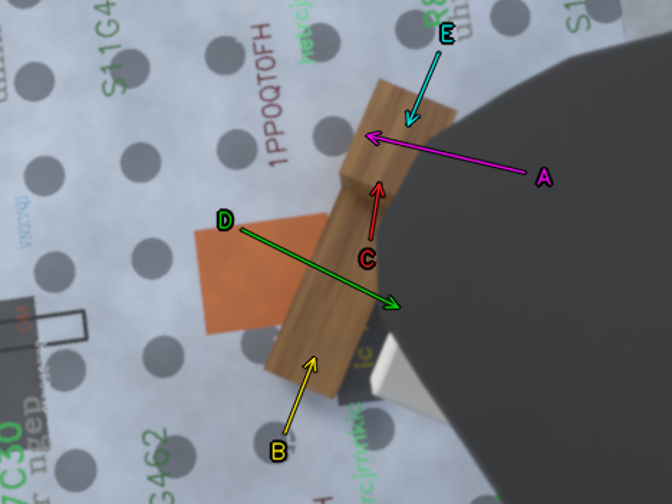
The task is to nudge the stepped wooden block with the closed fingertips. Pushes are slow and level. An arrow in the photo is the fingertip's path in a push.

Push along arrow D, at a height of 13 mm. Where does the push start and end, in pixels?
From [242, 229] to [397, 307]

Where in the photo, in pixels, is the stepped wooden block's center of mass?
[373, 206]

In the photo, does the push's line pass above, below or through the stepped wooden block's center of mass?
Below it

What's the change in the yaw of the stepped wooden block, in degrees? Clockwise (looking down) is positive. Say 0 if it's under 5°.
-43
